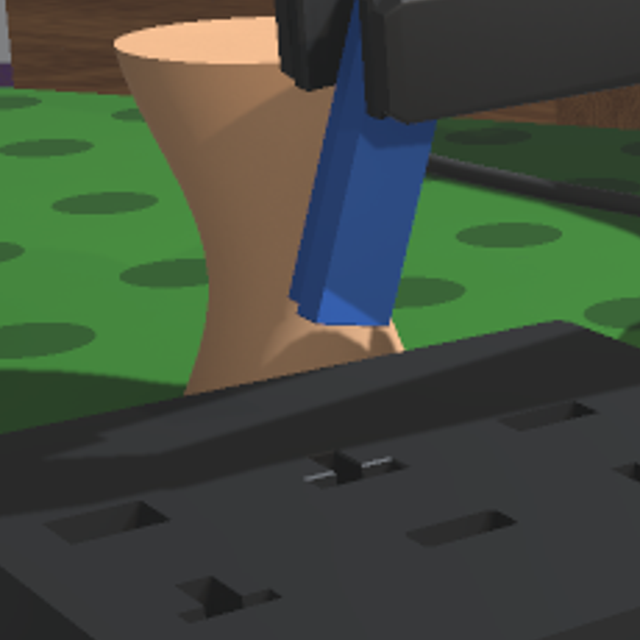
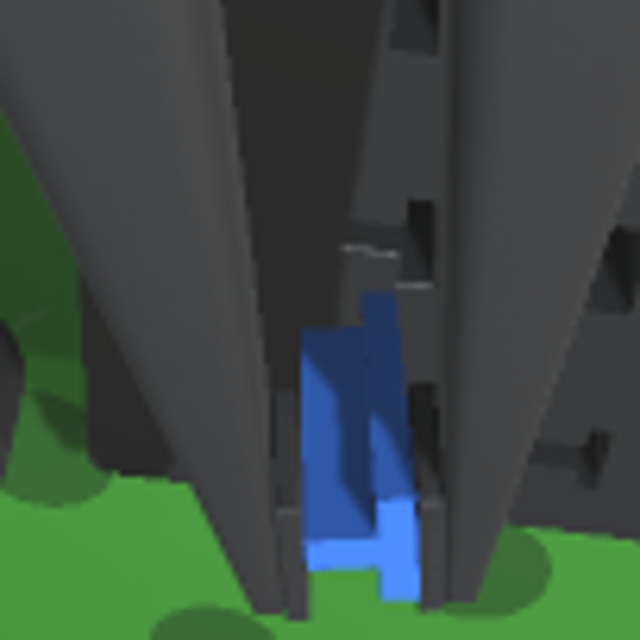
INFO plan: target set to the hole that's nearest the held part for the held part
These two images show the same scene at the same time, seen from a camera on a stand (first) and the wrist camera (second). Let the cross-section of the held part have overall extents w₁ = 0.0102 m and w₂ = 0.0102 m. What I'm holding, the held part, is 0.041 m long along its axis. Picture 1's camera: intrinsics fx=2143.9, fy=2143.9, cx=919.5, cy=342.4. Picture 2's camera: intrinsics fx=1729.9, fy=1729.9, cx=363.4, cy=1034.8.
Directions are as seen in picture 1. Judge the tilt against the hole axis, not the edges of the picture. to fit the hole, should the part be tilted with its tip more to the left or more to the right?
right
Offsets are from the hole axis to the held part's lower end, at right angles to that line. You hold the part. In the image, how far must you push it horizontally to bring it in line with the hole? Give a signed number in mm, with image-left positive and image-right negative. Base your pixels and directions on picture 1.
-1.0 mm
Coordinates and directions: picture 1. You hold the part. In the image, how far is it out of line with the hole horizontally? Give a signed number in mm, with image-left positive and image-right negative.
+1.0 mm
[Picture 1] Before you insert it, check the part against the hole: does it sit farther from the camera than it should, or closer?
Farther
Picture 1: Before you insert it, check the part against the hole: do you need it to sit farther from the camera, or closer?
Closer
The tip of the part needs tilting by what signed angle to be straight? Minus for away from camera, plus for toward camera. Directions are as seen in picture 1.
-3°
